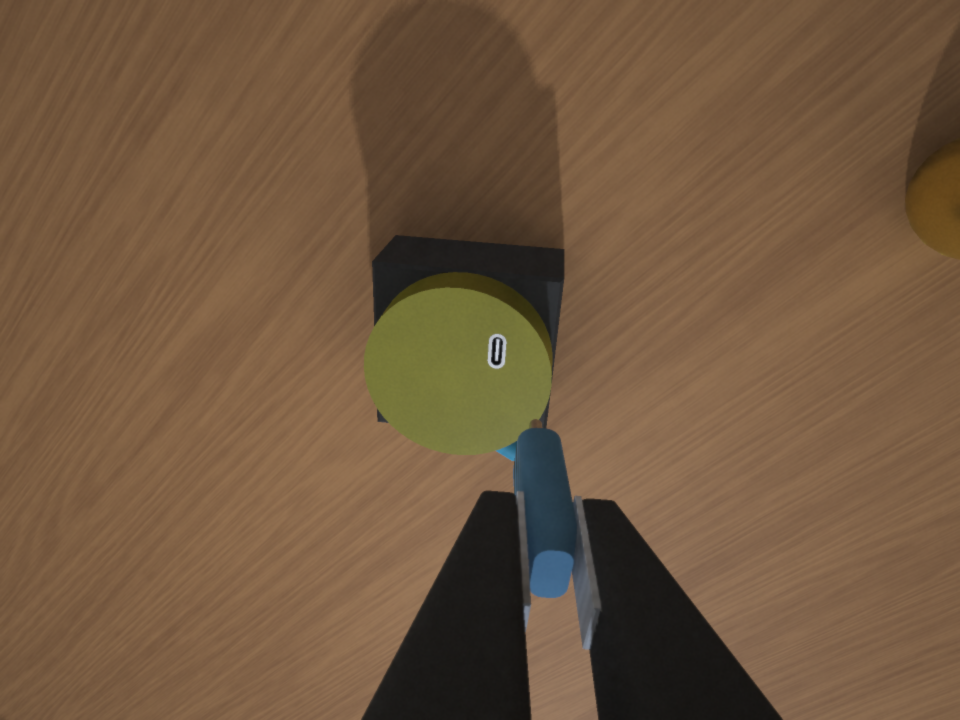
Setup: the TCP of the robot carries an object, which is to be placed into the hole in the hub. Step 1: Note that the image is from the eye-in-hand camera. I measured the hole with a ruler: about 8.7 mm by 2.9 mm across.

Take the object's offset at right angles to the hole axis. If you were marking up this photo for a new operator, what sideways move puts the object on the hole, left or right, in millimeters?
Left, 11 mm
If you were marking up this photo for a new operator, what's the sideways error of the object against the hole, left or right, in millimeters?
Right, 11 mm
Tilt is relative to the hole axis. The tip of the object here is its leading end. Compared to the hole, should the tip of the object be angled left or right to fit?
Right.
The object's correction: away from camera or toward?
Away from the camera.
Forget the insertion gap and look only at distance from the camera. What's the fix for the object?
Move it away from the camera.
